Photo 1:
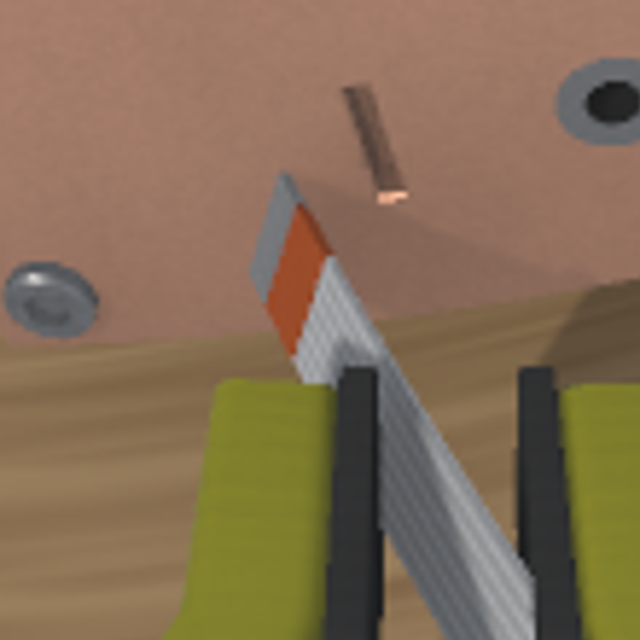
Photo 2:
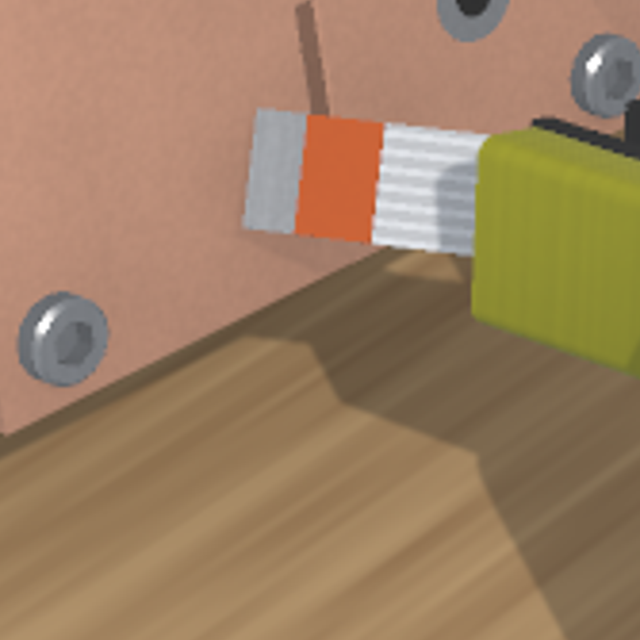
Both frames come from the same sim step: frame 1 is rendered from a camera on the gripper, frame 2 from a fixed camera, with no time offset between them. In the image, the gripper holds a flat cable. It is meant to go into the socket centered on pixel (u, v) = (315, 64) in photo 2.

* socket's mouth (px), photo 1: [373, 144]
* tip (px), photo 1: [268, 223]
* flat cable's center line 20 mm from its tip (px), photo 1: [366, 407]
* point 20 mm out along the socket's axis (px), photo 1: [363, 348]
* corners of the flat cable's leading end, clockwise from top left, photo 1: [278, 172], [289, 173], [259, 273], [248, 272]
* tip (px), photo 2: [252, 168]
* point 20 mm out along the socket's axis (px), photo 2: [510, 129]
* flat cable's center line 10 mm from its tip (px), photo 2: [379, 183]
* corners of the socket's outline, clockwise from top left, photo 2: [297, 8], [314, 0], [333, 120], [316, 128]
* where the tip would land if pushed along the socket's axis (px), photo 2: [238, 163]
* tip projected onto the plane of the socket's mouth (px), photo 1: [270, 210]

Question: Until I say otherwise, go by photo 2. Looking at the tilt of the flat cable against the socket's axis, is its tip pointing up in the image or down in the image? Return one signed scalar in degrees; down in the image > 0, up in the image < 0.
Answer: 11

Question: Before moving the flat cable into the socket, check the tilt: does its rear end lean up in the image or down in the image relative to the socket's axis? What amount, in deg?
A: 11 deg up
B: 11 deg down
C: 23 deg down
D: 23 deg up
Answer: A

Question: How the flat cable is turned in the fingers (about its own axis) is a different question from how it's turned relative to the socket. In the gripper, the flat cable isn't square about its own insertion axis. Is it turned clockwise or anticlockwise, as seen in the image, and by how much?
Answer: clockwise, 17°

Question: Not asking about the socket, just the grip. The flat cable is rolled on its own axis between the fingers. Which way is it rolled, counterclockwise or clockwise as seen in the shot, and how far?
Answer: Clockwise, 17°

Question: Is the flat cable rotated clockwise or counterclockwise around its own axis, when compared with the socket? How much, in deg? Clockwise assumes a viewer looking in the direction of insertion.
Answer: 30 deg clockwise

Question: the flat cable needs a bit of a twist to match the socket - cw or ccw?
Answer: ccw

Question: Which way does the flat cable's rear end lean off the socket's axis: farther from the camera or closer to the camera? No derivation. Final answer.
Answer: farther

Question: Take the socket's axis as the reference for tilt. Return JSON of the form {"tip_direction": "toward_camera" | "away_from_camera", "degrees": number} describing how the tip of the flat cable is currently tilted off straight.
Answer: {"tip_direction": "toward_camera", "degrees": 18}

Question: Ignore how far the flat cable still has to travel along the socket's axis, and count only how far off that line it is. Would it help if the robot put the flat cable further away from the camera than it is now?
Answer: Yes

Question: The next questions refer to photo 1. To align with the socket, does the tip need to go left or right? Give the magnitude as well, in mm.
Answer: 6.3 mm right
